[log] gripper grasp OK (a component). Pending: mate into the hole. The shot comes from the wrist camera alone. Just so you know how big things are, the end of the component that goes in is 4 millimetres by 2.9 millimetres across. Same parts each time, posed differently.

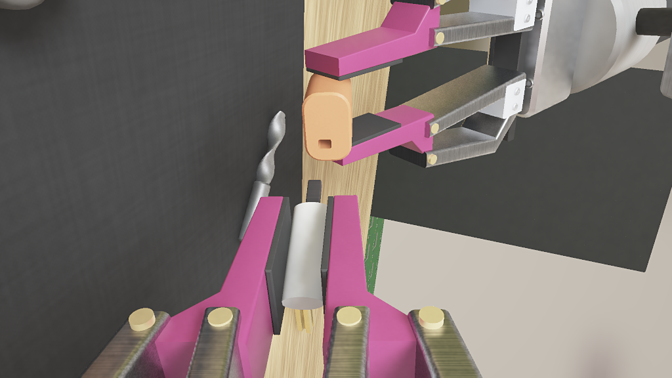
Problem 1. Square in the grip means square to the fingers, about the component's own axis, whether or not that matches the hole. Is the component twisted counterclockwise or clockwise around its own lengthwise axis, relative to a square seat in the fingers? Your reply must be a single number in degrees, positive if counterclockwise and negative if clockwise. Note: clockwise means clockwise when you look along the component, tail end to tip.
0

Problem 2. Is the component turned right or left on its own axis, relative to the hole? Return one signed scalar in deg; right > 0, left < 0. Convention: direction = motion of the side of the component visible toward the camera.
0

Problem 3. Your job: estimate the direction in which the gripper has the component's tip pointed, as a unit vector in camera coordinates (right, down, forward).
[0.04, -0.72, 0.70]

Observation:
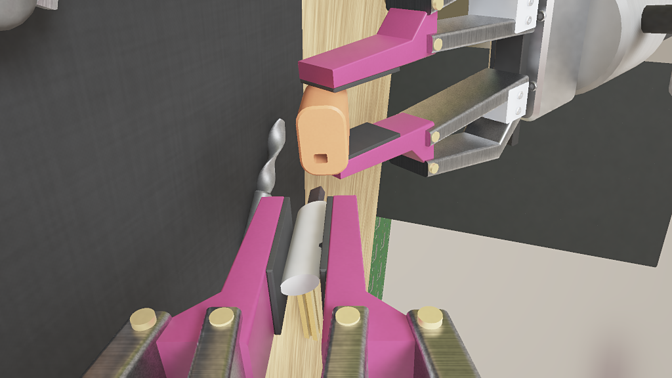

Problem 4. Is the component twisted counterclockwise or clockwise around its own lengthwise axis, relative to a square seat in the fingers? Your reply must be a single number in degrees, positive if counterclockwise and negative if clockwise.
25

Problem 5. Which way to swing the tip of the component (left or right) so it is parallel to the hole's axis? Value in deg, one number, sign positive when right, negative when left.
-2

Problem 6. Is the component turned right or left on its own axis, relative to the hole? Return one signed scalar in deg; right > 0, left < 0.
-24

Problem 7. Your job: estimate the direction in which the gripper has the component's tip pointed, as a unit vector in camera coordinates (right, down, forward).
[0.07, -0.53, 0.84]

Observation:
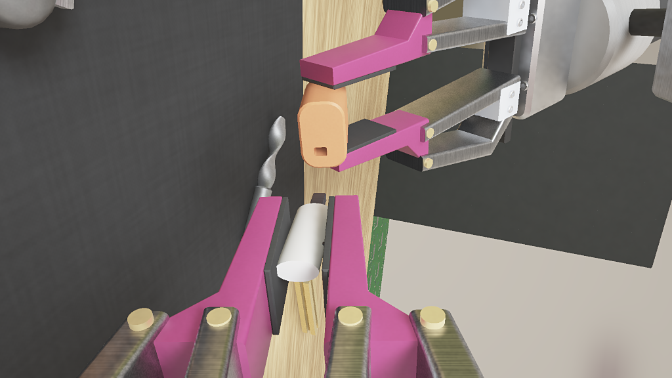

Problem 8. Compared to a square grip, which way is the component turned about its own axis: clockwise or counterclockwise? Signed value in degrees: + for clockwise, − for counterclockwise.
0

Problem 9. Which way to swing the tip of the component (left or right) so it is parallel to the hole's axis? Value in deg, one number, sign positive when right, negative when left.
-4

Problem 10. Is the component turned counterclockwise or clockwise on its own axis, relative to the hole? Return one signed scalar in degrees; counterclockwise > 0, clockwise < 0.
-1

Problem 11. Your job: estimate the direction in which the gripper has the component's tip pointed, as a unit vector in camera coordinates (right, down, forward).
[0.10, -0.40, 0.91]

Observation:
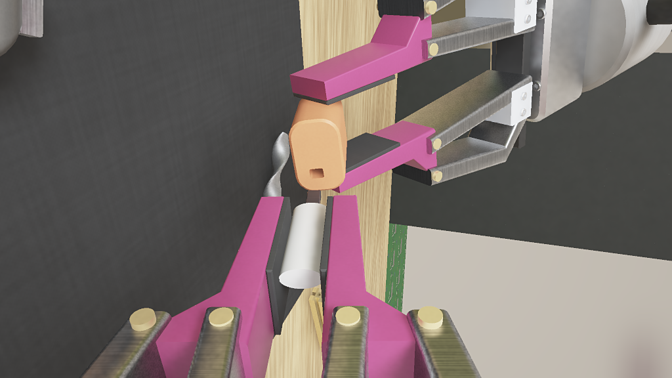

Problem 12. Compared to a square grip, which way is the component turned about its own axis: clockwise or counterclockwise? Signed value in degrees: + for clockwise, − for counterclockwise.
0

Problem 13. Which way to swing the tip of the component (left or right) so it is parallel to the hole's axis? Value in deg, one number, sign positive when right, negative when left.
0

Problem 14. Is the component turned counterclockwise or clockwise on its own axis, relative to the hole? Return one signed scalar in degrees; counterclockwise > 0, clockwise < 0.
-5

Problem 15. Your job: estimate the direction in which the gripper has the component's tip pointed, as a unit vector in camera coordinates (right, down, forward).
[0.04, -0.47, 0.88]

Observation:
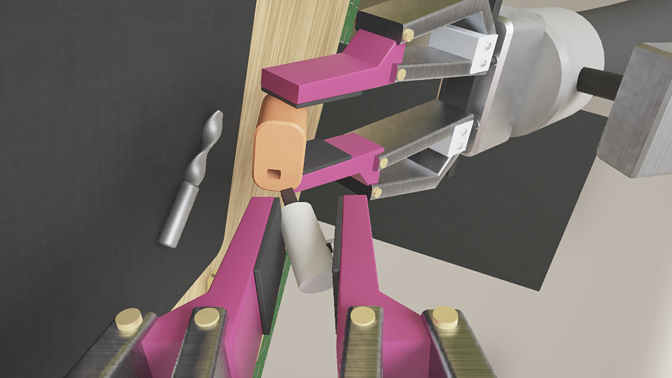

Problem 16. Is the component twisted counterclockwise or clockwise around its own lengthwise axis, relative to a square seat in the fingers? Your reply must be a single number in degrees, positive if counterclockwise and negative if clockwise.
5

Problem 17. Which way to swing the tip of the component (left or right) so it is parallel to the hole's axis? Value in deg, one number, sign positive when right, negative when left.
13

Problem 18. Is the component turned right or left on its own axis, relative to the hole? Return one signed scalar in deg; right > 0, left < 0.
-16

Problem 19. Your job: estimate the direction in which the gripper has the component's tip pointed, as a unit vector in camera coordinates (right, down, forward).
[-0.27, -0.52, 0.81]

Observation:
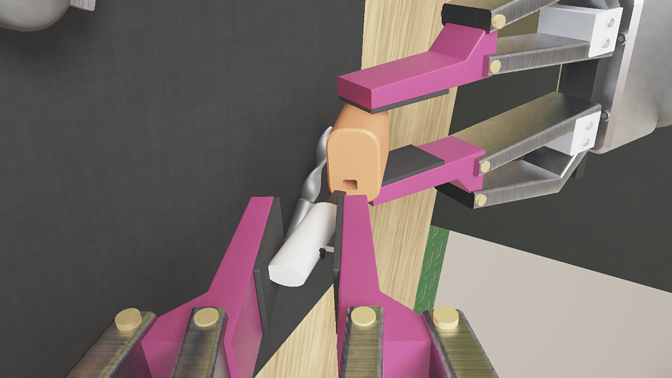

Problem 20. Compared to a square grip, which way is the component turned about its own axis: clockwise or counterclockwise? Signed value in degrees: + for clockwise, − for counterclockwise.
2

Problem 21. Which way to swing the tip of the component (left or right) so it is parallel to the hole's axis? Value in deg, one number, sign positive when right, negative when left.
-8

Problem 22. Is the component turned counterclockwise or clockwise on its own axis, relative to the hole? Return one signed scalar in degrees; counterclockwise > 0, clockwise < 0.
-2

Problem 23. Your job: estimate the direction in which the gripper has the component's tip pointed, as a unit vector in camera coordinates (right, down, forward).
[0.33, -0.46, 0.83]

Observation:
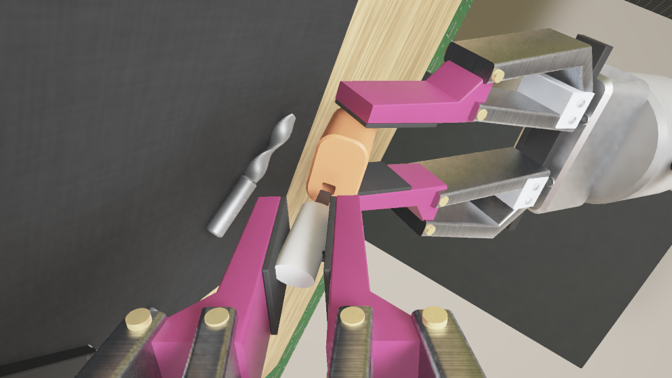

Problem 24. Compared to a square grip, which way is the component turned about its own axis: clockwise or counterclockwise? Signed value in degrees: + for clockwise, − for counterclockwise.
18

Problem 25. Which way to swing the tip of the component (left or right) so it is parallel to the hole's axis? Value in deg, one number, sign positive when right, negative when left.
0

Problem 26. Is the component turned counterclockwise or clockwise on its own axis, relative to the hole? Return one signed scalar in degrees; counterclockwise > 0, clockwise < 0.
0

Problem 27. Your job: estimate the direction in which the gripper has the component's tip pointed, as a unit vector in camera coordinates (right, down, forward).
[0.17, -0.45, 0.88]

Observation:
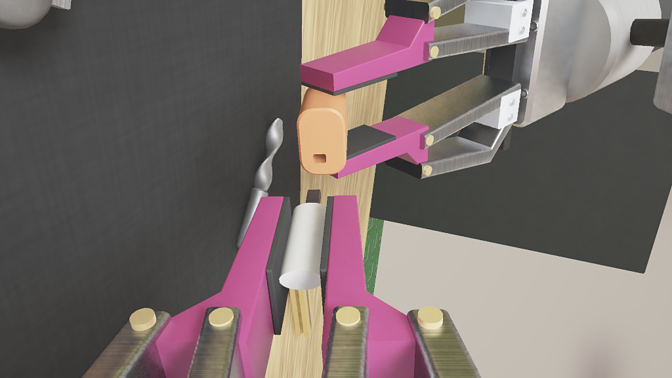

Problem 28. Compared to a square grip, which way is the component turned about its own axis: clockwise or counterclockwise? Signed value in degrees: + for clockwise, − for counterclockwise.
0

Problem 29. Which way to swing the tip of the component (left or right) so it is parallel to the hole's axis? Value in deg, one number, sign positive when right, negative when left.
0

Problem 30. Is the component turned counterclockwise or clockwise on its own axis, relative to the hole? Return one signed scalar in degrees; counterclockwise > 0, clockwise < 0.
0

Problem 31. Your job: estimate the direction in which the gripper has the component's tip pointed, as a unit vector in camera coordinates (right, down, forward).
[0.04, -0.49, 0.87]
